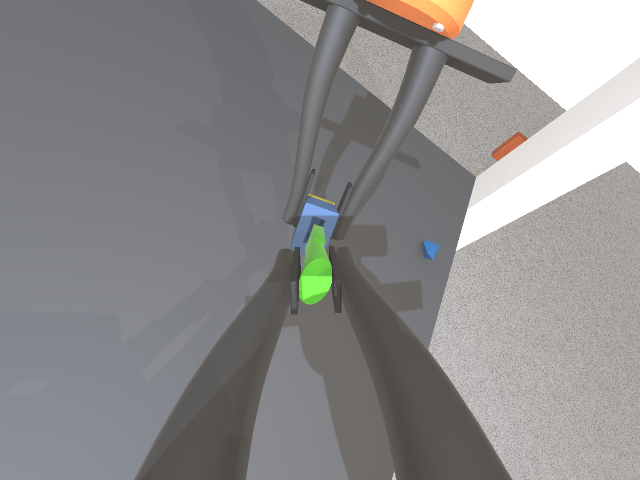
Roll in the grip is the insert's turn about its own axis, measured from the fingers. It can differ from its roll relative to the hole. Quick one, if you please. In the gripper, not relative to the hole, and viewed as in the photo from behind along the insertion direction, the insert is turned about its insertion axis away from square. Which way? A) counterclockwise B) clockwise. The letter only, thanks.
B
